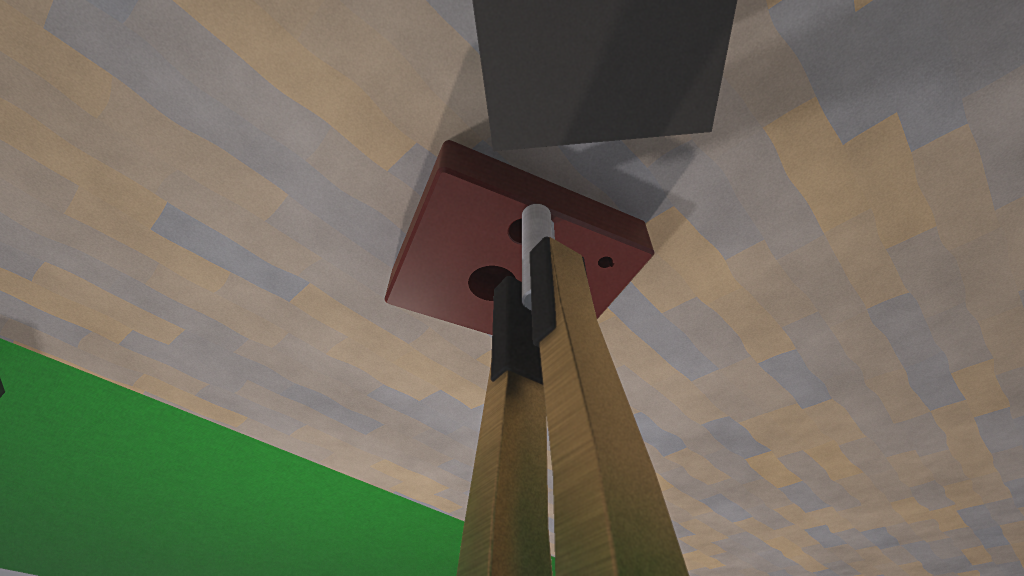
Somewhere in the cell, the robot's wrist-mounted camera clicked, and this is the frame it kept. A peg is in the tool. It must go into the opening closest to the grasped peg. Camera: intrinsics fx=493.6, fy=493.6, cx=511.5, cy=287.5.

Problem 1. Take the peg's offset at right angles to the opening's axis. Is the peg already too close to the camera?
Yes
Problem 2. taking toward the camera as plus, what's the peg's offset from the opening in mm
+8 mm
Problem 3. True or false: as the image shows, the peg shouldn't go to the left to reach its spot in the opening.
False
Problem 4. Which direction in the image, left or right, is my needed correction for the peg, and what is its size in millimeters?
Left, 5 mm
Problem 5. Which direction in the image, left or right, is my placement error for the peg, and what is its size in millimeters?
Right, 5 mm
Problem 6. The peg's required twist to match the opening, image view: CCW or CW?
CCW
